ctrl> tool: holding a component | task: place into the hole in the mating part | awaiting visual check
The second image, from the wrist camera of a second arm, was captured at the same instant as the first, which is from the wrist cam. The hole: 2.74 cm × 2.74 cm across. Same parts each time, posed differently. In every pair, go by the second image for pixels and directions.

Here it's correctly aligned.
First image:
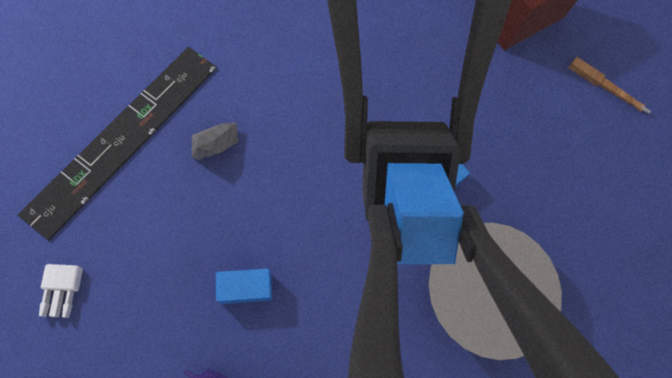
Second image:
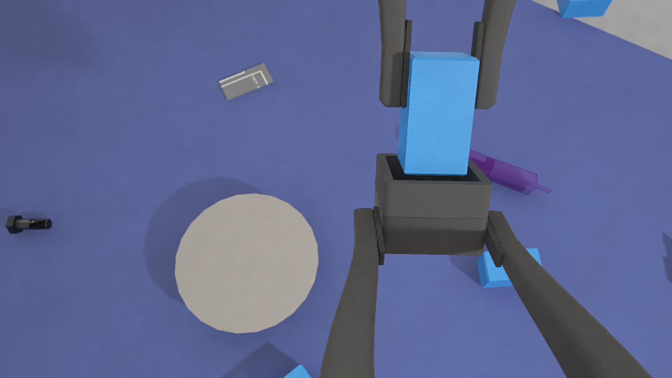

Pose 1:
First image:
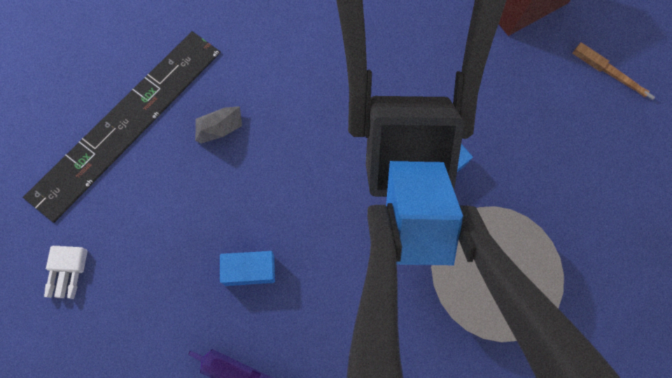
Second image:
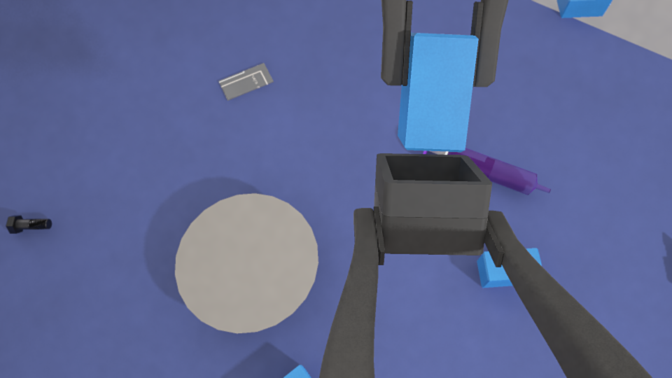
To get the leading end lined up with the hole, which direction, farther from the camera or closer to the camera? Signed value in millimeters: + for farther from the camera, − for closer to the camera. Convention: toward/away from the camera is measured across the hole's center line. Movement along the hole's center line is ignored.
-7.5
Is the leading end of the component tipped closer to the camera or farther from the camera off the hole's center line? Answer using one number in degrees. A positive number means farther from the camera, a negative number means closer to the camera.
-2
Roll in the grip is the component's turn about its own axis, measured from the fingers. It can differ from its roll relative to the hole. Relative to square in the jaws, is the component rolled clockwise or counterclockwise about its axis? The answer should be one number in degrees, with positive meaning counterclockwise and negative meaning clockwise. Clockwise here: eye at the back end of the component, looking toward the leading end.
0
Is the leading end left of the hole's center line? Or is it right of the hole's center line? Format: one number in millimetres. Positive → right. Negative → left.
-0.8
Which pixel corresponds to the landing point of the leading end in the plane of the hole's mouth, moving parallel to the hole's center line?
[427, 161]
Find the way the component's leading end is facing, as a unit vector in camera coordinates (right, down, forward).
[-0.04, 0.95, 0.30]

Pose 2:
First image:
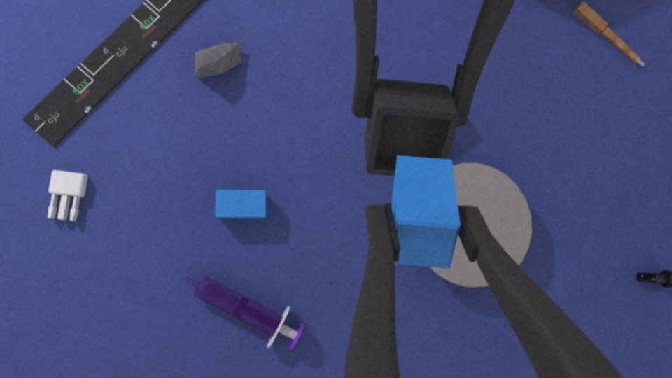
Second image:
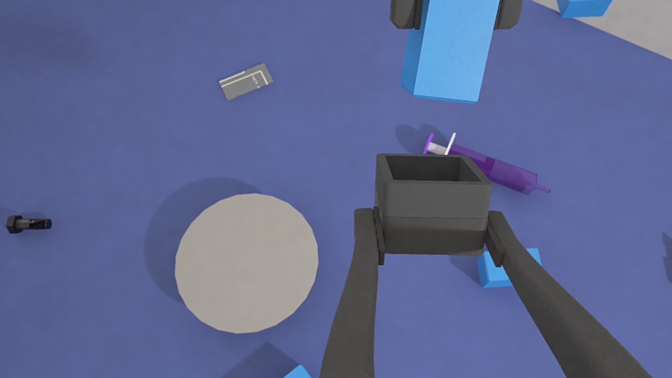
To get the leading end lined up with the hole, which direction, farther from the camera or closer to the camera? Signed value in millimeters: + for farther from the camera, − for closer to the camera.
+2.4
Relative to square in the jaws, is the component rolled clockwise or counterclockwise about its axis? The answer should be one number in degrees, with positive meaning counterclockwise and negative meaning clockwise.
0
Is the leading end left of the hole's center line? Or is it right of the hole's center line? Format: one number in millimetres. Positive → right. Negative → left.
0.0
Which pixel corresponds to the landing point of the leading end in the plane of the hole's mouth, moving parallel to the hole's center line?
[429, 169]
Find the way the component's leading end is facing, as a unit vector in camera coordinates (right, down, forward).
[-0.12, 0.93, 0.34]

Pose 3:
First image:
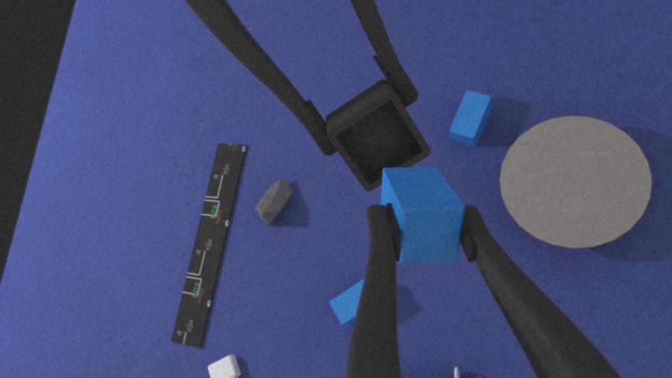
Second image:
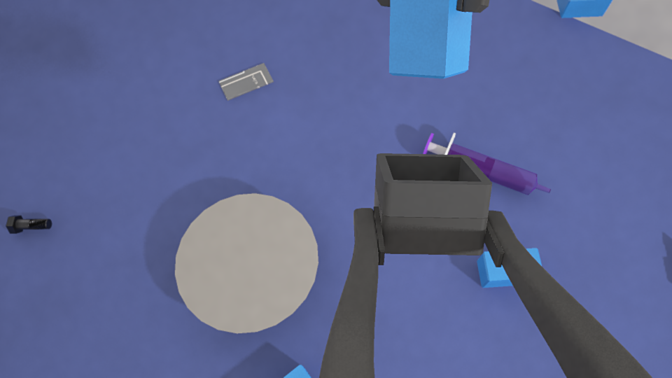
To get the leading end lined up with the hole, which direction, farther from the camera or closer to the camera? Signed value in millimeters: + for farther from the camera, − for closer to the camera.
-10.5
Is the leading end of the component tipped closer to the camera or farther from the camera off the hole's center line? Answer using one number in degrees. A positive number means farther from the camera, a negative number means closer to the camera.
0
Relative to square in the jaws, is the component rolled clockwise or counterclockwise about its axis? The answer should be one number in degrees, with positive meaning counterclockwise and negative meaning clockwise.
0
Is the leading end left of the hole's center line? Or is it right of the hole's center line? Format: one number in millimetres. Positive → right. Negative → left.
-2.9
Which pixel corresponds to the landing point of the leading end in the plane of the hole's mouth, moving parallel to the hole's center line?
[422, 158]
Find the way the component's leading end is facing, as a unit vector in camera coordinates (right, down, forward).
[0.02, 0.94, 0.34]

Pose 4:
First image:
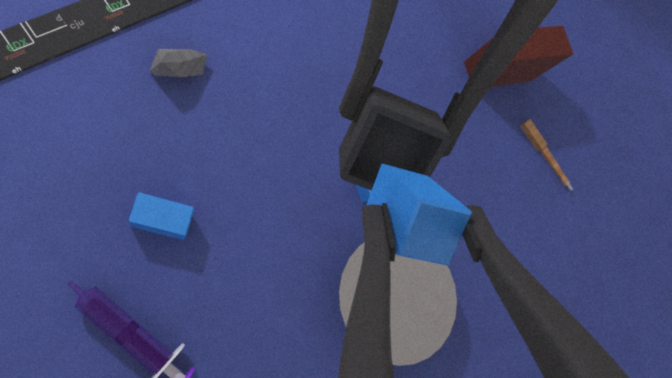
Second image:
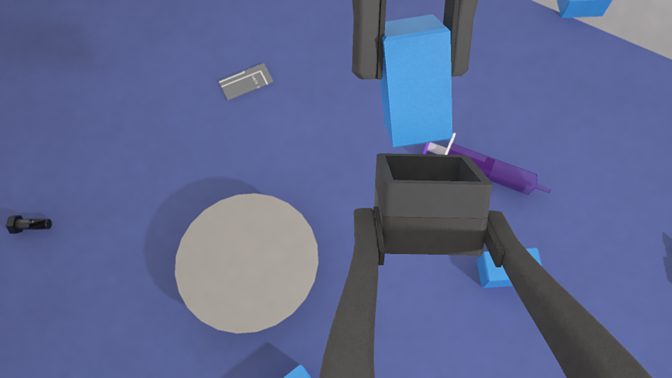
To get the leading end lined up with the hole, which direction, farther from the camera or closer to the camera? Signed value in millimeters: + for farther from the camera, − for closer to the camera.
-8.8
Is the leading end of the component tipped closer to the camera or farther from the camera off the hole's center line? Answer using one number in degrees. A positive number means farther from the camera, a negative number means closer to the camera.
+13
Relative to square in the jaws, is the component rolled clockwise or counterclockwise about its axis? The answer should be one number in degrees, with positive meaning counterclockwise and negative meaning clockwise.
-18
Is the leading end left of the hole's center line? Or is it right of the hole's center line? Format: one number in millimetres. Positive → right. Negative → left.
-5.3
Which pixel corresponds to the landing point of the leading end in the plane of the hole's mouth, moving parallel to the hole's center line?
[414, 159]
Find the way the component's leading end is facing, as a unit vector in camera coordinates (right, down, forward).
[0.14, 0.84, 0.52]

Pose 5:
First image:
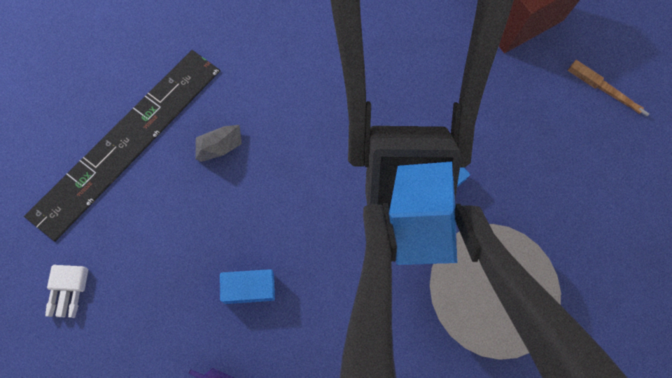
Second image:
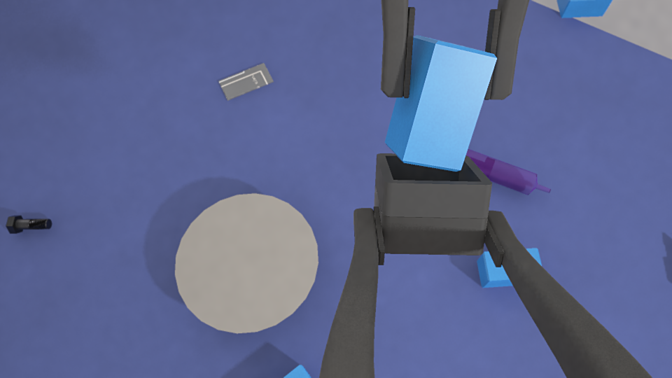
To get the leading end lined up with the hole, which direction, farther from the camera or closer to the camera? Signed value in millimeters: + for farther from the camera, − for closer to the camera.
+4.2
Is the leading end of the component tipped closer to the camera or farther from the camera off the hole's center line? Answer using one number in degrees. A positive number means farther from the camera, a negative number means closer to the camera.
-3
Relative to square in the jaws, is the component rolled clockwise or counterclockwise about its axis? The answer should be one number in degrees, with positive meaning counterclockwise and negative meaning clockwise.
+11
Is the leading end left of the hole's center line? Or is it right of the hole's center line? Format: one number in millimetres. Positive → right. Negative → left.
-3.3
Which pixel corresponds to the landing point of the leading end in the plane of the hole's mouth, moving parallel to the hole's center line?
[419, 170]
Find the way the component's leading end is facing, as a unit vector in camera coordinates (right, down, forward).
[-0.22, 0.92, 0.32]
